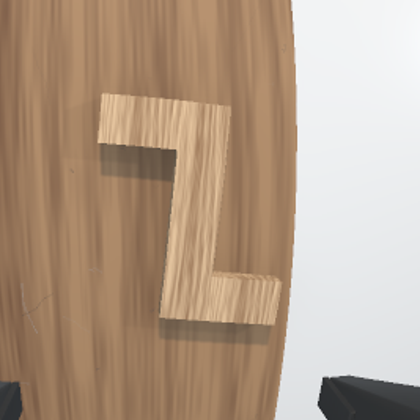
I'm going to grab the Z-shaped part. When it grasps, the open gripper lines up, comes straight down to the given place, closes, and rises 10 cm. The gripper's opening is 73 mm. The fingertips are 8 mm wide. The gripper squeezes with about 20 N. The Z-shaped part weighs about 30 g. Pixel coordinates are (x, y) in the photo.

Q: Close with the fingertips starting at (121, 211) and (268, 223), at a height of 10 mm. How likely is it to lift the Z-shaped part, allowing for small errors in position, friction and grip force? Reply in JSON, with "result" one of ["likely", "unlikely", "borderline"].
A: {"result": "borderline"}
